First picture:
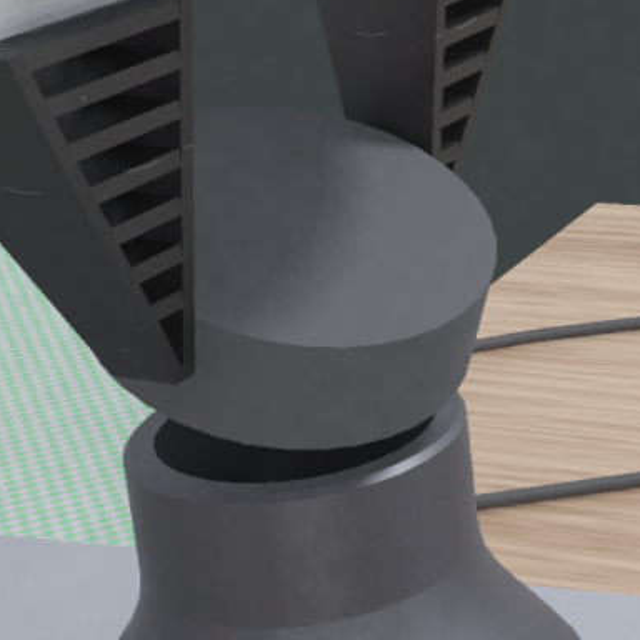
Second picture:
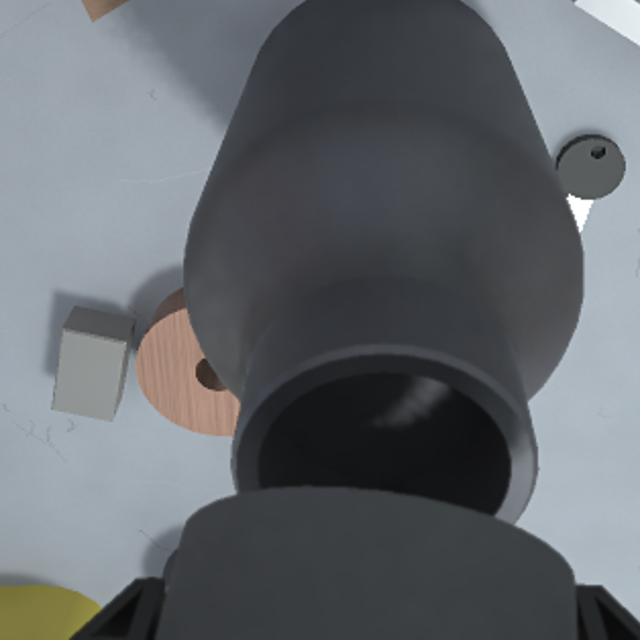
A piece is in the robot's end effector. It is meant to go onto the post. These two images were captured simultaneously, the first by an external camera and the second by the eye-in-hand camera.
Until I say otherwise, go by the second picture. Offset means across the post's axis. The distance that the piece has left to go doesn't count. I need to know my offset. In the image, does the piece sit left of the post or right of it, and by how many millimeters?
Left of it, 1 mm
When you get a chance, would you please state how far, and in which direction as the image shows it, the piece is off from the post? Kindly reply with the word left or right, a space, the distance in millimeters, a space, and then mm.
left 1 mm
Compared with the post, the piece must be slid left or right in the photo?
Right
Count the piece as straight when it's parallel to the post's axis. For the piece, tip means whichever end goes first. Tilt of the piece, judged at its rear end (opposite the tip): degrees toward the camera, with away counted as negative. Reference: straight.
-23°
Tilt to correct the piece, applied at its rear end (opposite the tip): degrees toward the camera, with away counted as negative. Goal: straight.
23°
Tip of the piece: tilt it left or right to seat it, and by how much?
Left by 6°
